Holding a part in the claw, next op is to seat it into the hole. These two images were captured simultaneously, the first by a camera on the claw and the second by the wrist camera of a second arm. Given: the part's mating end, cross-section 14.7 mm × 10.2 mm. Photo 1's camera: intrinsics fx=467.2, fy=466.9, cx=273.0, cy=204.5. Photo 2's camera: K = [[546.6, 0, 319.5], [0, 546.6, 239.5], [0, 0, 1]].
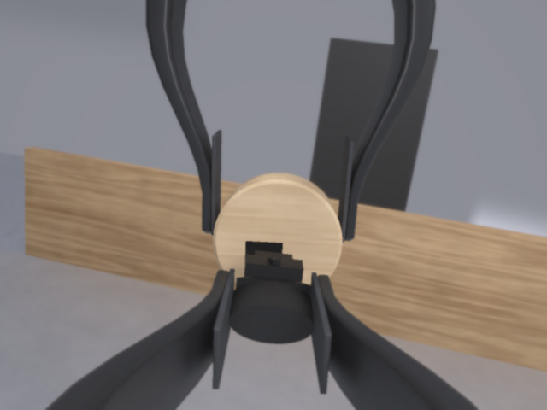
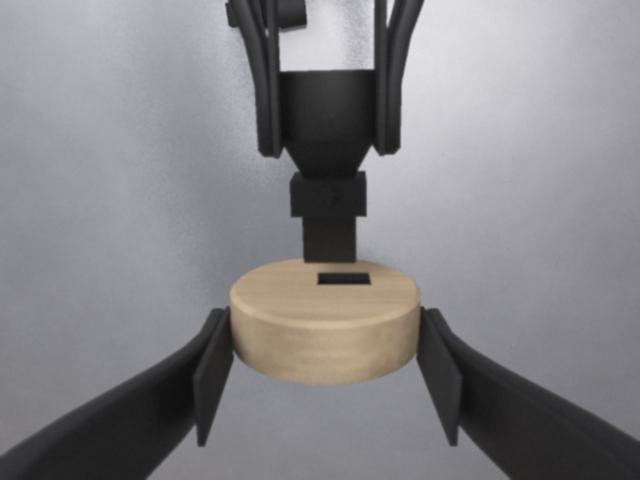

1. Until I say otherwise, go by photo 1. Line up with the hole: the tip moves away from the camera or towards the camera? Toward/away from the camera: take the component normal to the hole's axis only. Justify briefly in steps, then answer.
Photo 1: tip at x=272, y=264, hole at x=263, y=254
Photo 2: tip at x=330, y=257, hole at x=343, y=278
Let g be the gap along the axis, d the offset away from photo 1's camera, and s the offset to the right in photo 1
s ≈ 3.9 mm
In photo 1 it looks 3.4 mm out along the axis: 0.35 g + 0.94 d - 0.03 s = 3.4
In photo 2 it looks 5.9 mm out along the axis: 0.94 g + 0.34 d = 5.9
Solving: g = 5.7 mm, d = 1.6 mm
So: towards

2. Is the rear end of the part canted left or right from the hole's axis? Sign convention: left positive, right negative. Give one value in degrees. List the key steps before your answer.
Tip at x=272, y=264
50 mm back along its center line: x=271, y=322
If it were straight, that would be at x=267, y=327
The difference has a component of 3.6 px right
At about 3.43 px/mm, that's 3.6 / 3.43 = 1.0 mm
Its rear end leans asin(1.0 / 50) = 1° that way, so its tip points left
So: -1

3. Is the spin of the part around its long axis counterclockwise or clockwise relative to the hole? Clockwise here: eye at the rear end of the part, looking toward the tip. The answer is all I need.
clockwise

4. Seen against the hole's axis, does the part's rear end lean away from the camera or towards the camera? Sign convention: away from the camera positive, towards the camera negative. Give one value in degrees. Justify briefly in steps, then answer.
If it were straight, the part would be seen about 21° from end-on
It's seen about 20° from end-on
Its rear end leans 21 - 20 = 1° towards the camera, so its tip points away from the camera
So: -1

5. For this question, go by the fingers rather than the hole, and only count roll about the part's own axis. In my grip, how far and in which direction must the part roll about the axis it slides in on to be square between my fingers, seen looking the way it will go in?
3° counterclockwise
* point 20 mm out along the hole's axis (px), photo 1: x=261, y=273
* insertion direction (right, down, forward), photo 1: [0.03, -0.25, 0.97]
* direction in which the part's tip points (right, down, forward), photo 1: [0.00, -0.22, 0.98]
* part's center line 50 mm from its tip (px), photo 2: x=327, y=75
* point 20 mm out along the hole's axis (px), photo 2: x=344, y=210
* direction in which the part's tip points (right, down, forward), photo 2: [0.02, 0.95, 0.30]
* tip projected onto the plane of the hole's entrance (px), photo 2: x=330, y=276
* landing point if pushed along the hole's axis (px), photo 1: x=272, y=258
